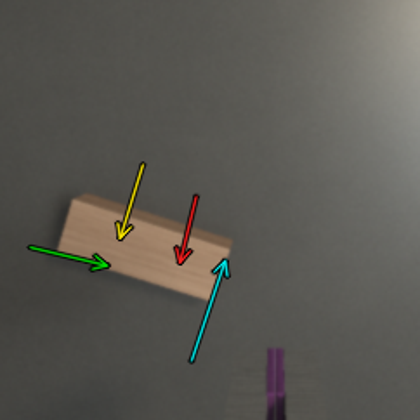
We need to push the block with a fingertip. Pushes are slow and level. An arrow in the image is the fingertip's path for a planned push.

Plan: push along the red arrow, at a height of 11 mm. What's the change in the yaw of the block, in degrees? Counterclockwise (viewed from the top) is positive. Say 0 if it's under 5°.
-36
